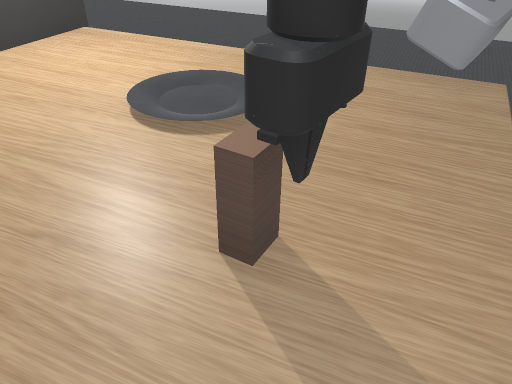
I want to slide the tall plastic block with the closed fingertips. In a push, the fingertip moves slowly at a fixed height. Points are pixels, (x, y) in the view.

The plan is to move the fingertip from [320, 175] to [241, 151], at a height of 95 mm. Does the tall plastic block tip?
Yes
